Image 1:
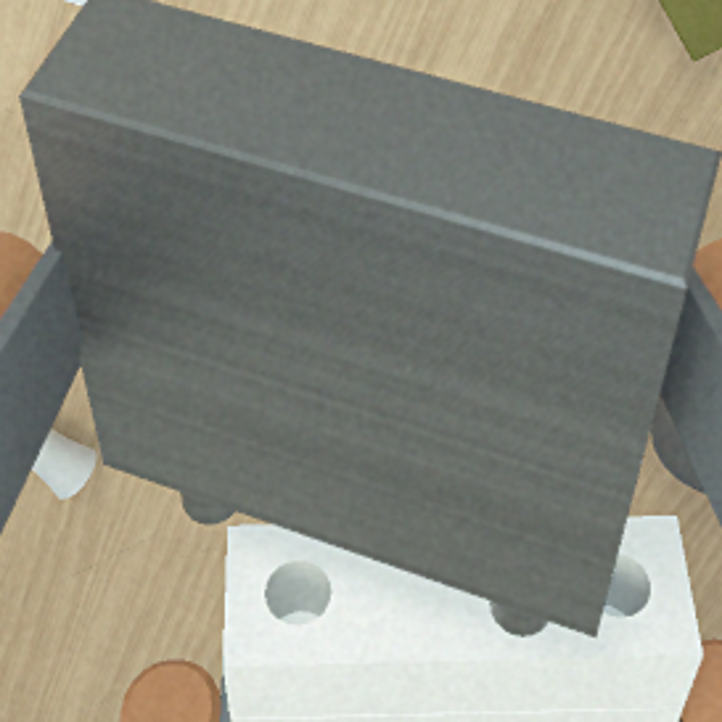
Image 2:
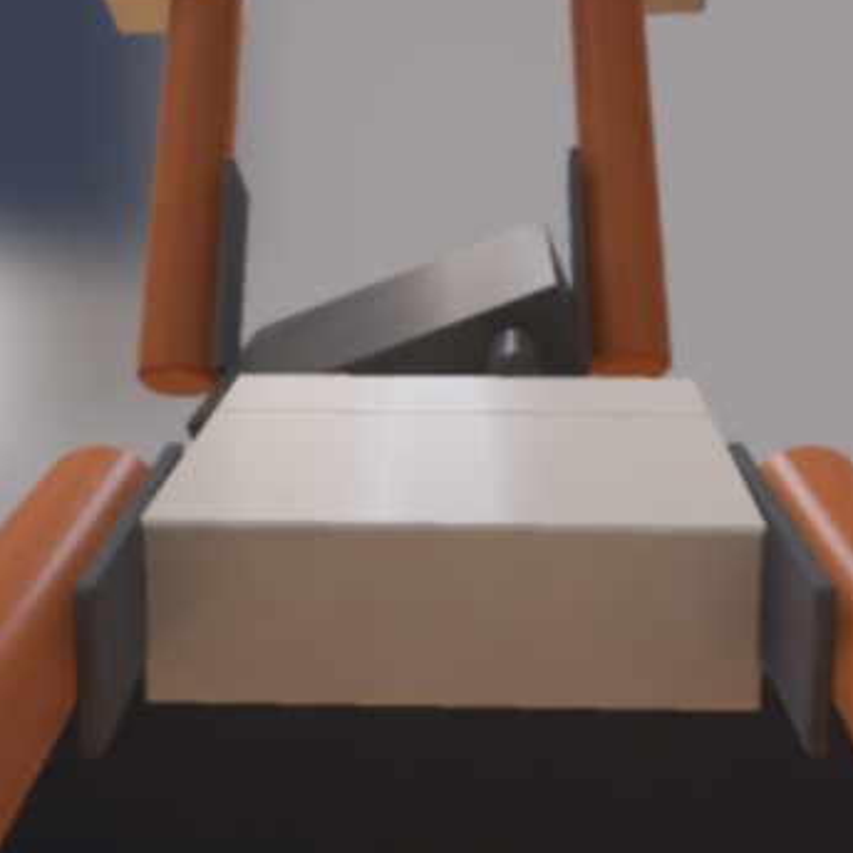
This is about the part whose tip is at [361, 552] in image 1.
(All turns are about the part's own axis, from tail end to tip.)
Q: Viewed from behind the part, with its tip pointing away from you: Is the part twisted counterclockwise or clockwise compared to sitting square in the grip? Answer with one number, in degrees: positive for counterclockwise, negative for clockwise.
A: -20

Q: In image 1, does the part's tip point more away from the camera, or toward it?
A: away

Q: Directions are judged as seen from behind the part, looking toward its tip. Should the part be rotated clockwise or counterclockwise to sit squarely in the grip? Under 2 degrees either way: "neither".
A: counterclockwise

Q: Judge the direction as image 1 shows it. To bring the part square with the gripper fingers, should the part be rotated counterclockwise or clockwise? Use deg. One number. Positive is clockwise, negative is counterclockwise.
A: -20

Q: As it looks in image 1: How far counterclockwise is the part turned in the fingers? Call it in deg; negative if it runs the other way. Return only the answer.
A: -20
